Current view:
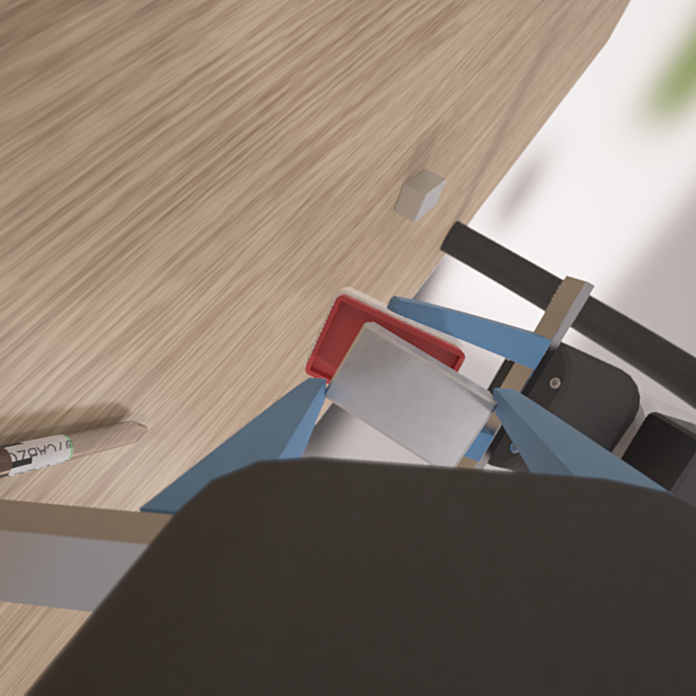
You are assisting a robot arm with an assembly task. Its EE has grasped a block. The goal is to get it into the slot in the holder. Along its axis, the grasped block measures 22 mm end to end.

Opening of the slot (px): (383, 363)
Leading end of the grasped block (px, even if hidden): (410, 387)
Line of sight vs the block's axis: 10°
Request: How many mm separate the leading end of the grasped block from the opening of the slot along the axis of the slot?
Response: Unclear from nearly end-on: probably 2 to 18 mm. A look from the side would settle it.
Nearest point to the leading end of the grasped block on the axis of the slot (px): (382, 372)
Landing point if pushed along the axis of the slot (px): (408, 377)
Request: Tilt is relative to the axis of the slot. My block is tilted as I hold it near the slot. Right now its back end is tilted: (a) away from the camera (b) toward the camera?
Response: b
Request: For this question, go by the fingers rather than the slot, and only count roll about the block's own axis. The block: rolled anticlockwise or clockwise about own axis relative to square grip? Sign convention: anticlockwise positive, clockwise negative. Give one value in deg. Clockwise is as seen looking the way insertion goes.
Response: -28
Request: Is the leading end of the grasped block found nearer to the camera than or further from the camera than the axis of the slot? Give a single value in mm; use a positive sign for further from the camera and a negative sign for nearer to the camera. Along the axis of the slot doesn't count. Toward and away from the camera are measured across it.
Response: 5.9
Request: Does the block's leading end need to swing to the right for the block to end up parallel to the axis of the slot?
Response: No
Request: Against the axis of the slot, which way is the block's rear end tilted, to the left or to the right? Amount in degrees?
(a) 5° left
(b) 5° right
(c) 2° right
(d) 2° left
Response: a
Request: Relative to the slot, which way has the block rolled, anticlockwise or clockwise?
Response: Clockwise
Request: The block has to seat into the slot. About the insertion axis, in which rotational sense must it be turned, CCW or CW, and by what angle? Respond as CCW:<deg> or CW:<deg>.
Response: CCW:5
